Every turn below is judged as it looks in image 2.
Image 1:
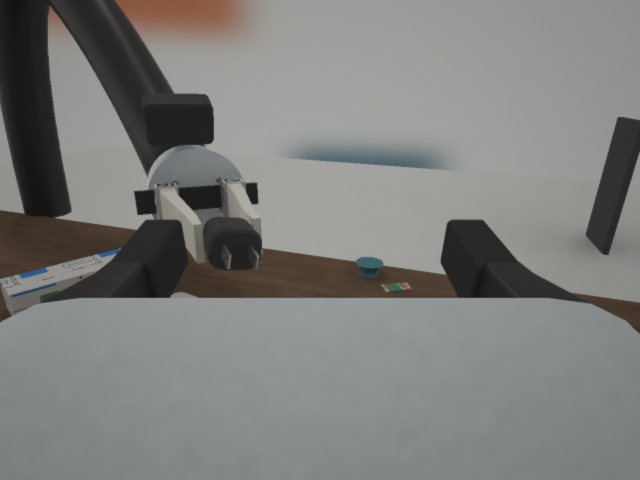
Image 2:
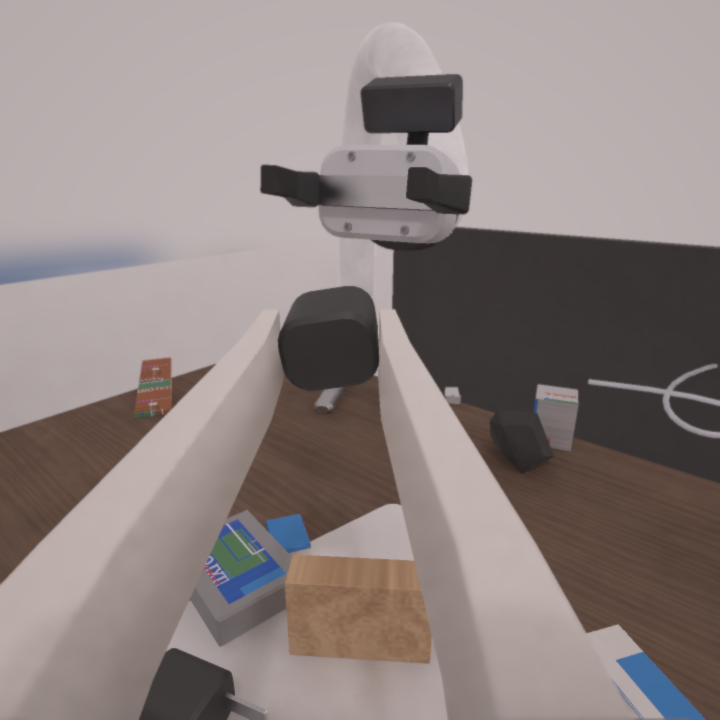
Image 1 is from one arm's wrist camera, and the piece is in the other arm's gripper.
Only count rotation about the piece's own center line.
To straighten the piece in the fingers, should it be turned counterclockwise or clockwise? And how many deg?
clockwise, 9°
